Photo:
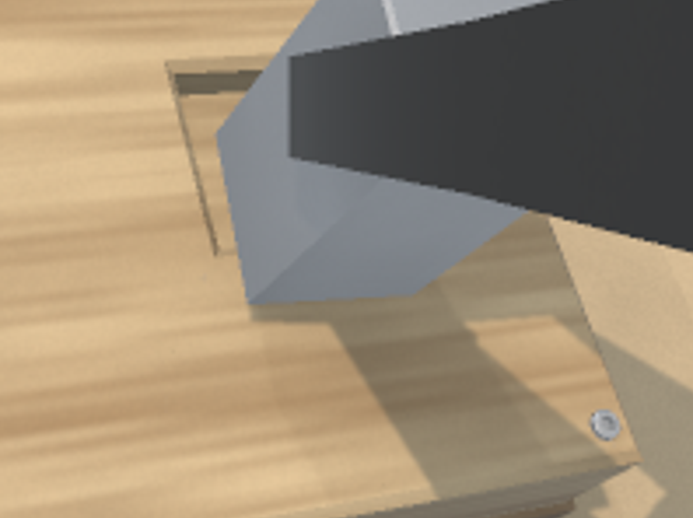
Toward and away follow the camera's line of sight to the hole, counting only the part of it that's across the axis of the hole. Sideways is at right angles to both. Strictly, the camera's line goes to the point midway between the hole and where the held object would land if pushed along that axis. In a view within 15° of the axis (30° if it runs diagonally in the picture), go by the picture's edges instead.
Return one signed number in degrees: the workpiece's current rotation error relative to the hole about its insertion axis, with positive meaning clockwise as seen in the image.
3
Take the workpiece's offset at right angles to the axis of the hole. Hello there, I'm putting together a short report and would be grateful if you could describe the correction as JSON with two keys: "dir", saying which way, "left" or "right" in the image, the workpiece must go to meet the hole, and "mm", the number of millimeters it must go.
{"dir": "left", "mm": 8.4}
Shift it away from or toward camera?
Away
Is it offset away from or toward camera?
Toward
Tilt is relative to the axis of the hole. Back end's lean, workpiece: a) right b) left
a
